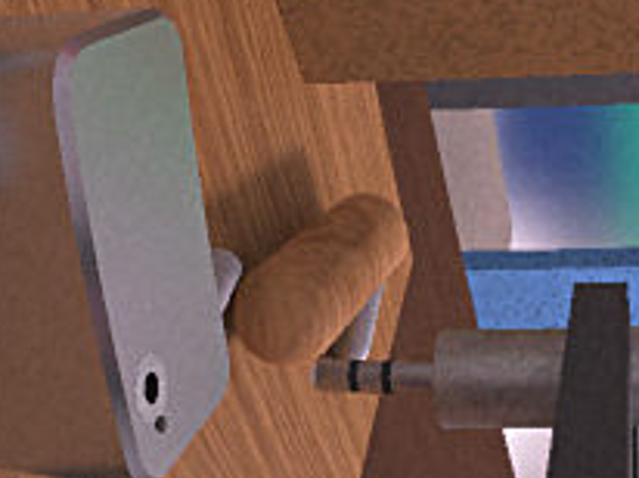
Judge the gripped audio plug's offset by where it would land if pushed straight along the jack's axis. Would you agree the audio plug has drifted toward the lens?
Yes
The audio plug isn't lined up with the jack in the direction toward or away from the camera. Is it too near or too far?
Too near
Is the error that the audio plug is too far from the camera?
No
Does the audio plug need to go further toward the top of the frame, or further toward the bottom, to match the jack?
Further toward the bottom
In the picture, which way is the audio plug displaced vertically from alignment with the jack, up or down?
Up
